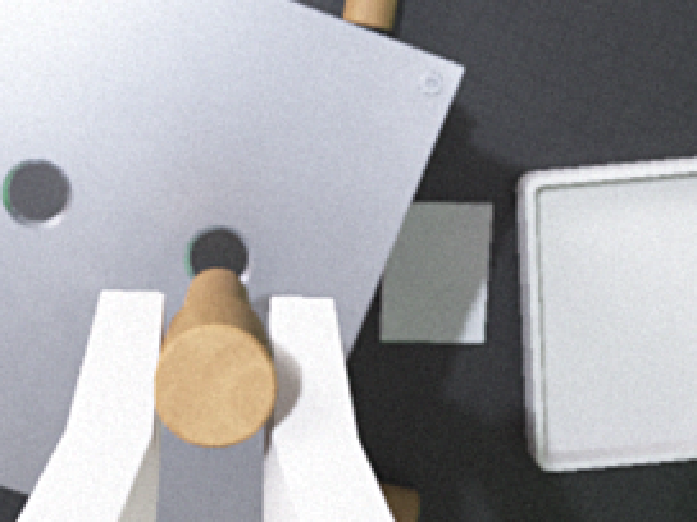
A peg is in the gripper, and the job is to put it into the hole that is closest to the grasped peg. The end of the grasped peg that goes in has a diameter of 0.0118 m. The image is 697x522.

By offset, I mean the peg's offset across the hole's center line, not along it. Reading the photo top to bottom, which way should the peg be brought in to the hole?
Toward the top
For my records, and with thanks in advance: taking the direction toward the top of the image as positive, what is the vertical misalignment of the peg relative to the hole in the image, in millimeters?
-1.8 mm
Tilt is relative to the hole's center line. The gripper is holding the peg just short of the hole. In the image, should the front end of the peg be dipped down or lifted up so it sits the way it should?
up
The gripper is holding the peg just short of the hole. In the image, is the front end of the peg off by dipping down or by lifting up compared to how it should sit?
down
